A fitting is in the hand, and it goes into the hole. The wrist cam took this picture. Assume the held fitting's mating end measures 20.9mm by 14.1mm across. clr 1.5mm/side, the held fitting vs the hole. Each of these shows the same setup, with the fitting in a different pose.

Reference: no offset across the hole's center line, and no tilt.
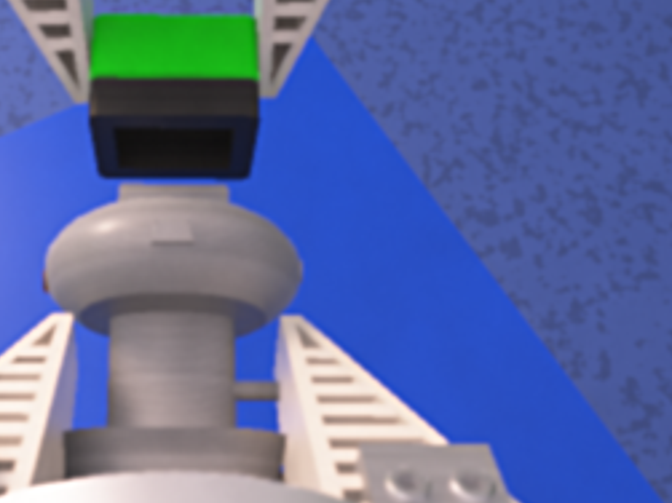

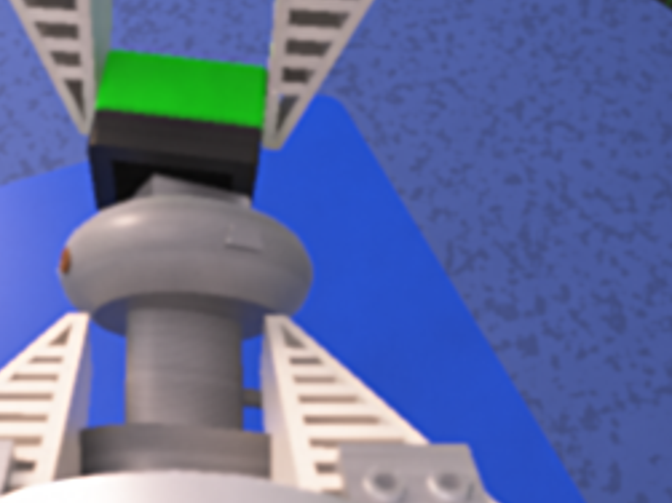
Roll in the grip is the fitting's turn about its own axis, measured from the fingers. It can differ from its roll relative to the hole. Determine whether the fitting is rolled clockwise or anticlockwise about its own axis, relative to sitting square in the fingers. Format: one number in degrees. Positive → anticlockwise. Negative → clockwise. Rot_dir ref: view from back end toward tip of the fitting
-25

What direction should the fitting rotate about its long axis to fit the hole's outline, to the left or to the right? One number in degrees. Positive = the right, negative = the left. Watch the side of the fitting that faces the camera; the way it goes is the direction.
-25

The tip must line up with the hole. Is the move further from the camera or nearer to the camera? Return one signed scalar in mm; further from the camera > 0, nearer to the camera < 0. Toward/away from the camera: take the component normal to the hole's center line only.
1.5

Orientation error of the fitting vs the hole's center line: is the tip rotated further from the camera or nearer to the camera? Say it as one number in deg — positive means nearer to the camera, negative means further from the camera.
4
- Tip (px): [186, 199]
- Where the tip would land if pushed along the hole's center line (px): [188, 188]

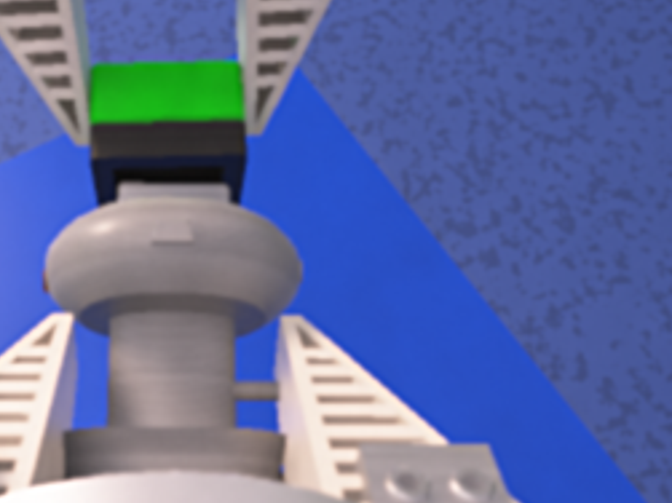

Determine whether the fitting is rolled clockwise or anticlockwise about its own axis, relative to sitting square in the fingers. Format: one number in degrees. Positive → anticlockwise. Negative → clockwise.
0

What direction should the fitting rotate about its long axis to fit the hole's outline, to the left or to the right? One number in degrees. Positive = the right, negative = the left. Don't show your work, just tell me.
0

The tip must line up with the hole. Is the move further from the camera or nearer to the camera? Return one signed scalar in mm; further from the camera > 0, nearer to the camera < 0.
14.8

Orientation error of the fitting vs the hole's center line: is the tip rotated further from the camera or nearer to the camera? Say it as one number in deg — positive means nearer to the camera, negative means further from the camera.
1
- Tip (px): [173, 199]
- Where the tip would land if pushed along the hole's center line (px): [172, 151]
